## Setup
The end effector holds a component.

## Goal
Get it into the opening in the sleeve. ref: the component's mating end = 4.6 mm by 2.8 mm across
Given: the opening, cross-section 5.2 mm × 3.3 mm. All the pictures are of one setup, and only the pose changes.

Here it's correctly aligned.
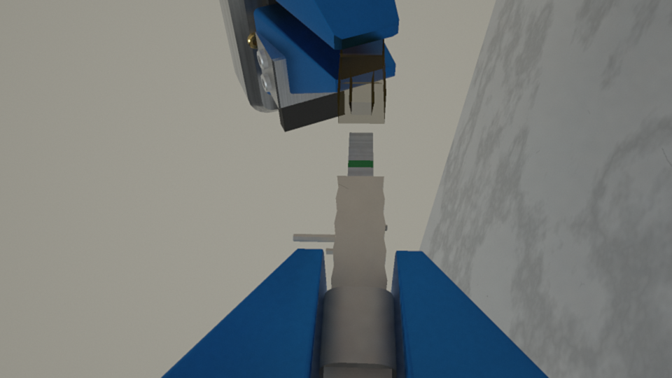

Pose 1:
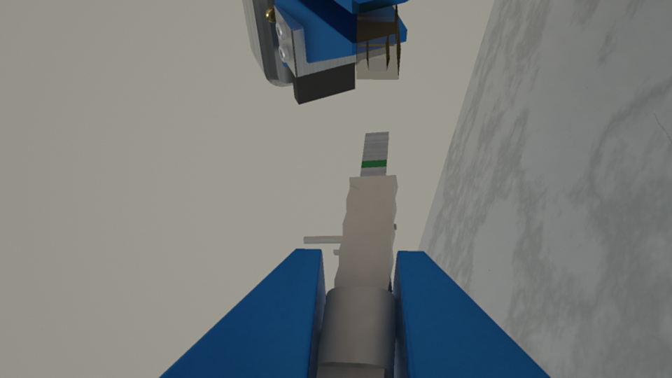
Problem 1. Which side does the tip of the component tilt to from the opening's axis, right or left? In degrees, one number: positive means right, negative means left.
5

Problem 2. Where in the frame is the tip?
[378, 137]

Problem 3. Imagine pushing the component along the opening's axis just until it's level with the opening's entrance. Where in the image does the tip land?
[376, 64]

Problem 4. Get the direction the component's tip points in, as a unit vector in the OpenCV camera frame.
[0.13, -0.75, 0.65]

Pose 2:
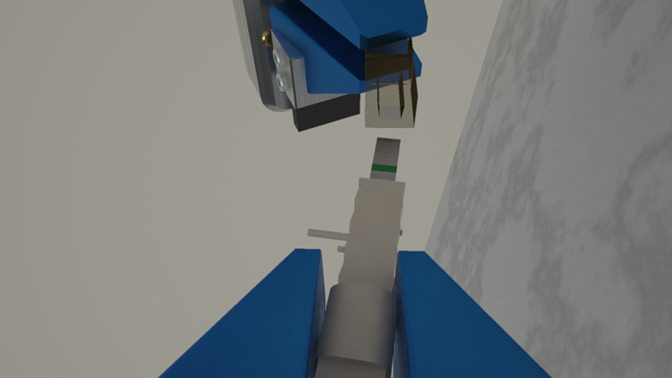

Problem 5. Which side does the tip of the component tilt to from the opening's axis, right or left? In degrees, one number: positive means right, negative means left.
7

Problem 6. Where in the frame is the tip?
[388, 143]

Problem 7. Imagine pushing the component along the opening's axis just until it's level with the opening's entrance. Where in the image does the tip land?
[388, 127]

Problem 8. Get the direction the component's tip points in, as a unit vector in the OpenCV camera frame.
[0.18, -0.72, 0.68]

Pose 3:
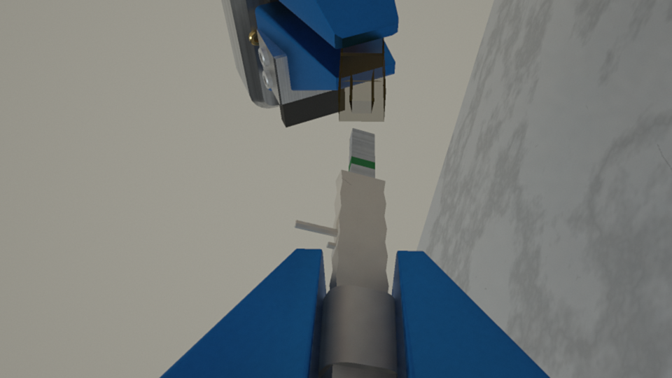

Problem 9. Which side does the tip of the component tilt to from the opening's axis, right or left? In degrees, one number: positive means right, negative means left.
0

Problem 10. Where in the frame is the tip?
[361, 135]

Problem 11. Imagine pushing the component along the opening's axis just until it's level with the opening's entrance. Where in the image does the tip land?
[361, 100]

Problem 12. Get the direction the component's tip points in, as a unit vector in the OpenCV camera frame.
[0.04, -0.76, 0.65]

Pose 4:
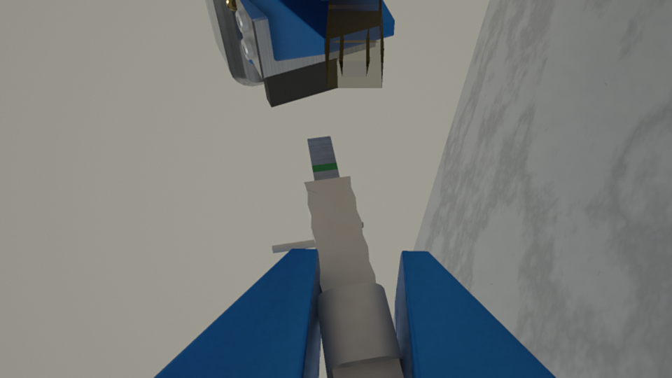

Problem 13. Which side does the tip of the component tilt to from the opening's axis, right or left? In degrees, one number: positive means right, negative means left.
-11

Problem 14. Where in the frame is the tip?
[319, 142]

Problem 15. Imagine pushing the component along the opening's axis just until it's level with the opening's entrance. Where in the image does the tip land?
[319, 136]

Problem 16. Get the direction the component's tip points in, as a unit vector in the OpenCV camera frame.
[-0.15, -0.72, 0.68]

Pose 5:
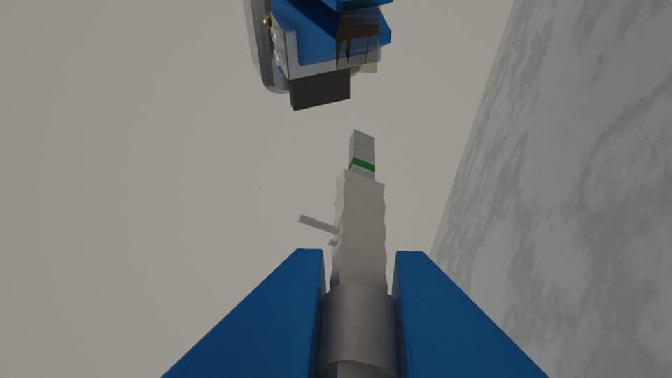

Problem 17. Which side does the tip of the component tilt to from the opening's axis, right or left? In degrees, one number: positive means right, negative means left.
-3

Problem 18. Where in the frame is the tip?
[361, 137]

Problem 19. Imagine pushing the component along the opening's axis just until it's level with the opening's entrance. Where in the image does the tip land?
[368, 62]

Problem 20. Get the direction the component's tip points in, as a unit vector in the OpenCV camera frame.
[0.04, -0.75, 0.66]

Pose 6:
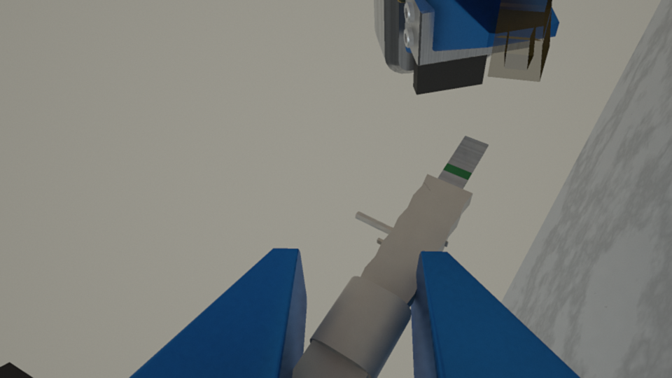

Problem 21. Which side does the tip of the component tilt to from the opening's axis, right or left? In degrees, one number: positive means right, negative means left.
16

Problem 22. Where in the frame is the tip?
[475, 145]

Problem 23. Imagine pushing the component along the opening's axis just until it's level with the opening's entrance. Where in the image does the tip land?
[485, 87]

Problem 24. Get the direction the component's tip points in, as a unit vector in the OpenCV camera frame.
[0.54, -0.69, 0.49]

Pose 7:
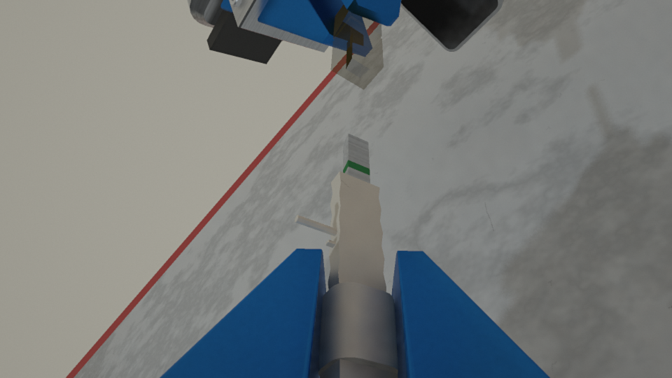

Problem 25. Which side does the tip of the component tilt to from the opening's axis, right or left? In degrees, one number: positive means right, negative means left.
-1

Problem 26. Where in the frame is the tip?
[354, 142]

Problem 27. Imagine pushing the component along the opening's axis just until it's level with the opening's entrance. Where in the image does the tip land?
[356, 60]

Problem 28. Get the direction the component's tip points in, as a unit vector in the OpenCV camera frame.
[0.02, -0.73, 0.69]
